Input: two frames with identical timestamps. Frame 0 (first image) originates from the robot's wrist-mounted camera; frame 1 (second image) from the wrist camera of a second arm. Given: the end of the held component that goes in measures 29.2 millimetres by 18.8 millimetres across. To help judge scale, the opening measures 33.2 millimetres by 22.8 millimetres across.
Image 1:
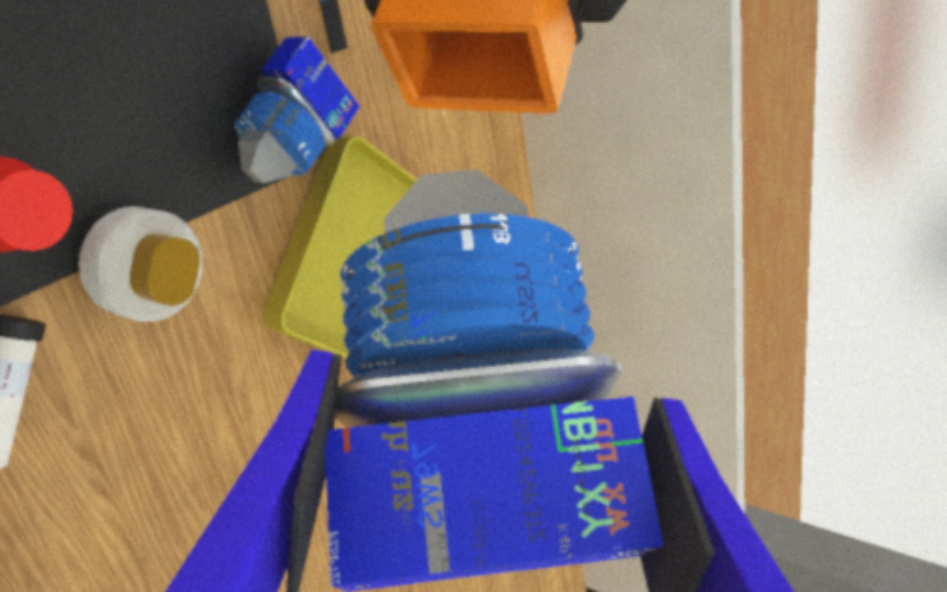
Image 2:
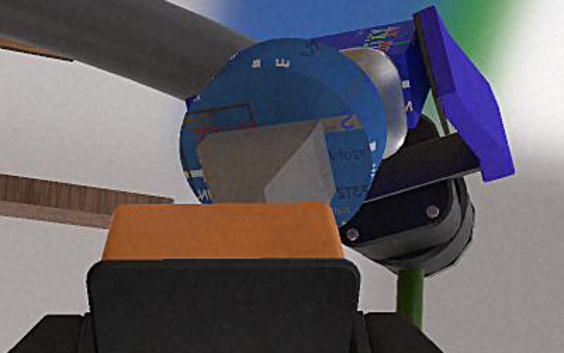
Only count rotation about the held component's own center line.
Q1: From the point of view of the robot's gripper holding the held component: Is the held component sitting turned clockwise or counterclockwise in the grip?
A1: counterclockwise

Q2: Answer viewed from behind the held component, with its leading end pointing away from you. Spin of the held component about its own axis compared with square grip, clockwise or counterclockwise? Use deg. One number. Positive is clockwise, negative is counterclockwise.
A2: -7

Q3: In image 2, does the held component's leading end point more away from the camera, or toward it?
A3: toward

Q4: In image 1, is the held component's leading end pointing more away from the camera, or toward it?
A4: away

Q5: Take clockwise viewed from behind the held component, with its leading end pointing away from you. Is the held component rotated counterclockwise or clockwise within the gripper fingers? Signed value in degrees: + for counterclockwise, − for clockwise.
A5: 7
